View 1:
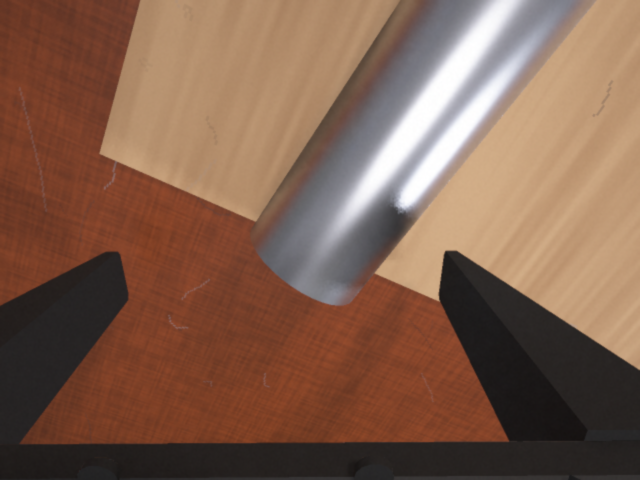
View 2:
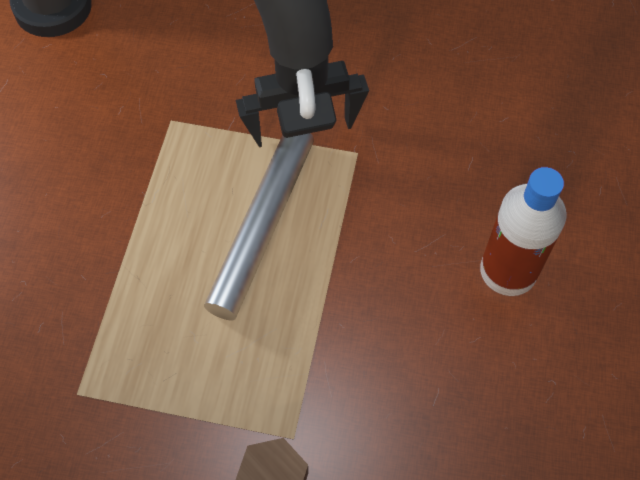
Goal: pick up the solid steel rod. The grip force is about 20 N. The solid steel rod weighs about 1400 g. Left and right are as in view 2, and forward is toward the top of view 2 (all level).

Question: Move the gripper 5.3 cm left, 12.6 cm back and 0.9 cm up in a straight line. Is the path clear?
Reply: Yes.
